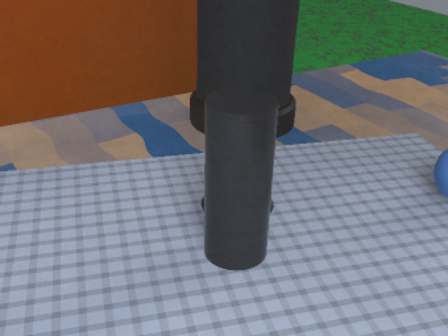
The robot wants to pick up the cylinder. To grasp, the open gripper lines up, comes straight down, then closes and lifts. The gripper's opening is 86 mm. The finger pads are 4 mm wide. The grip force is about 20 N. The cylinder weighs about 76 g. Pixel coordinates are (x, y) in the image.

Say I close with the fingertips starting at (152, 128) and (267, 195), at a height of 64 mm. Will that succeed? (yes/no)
no
